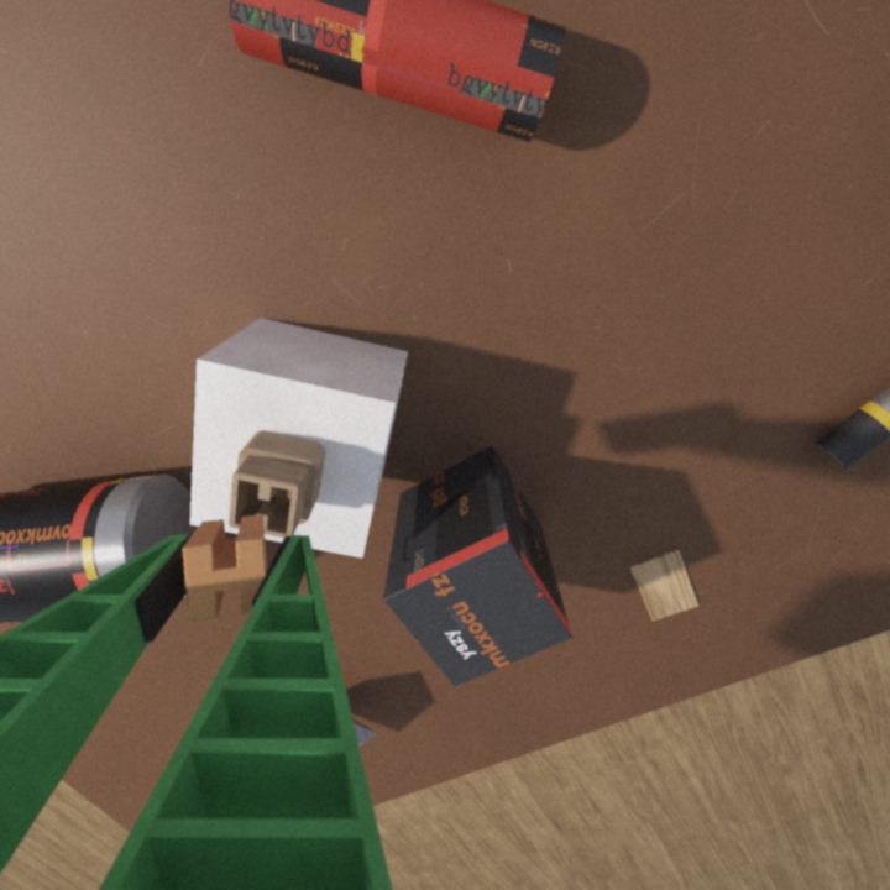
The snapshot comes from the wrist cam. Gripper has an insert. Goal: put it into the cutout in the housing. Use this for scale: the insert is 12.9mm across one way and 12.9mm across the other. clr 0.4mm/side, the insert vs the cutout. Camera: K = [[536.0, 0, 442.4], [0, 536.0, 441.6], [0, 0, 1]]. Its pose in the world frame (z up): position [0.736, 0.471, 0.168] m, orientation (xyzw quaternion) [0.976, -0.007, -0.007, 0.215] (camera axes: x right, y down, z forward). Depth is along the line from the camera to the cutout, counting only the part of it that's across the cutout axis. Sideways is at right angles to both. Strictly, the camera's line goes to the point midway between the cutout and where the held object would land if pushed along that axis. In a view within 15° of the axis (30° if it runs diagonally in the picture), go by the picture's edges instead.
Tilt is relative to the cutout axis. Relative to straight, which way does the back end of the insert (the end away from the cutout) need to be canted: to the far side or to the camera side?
Far side

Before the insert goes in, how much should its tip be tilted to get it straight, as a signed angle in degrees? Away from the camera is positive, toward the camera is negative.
-31°

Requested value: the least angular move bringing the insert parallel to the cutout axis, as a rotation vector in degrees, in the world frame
[23, -20, 0]

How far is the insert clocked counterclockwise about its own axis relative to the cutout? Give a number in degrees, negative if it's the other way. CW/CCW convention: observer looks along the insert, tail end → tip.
13

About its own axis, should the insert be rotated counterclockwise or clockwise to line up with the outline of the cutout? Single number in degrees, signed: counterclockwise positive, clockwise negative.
-13

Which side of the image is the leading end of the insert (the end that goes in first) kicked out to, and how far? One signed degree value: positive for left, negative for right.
3°

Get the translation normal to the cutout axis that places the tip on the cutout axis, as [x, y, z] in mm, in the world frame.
[0.2, -1.2, 0.0]

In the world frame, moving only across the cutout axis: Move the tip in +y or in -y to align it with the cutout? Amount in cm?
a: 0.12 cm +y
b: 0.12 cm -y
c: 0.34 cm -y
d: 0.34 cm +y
b
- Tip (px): (235, 545)
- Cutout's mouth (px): (262, 507)
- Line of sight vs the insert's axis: 11°
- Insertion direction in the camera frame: [0.01, -0.42, 0.91]
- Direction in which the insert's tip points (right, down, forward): [-0.32, -0.01, 0.95]

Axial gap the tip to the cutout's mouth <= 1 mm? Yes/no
No
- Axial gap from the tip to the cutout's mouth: 1.85 cm
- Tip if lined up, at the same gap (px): (237, 550)
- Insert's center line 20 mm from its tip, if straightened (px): (198, 607)
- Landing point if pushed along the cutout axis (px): (261, 503)
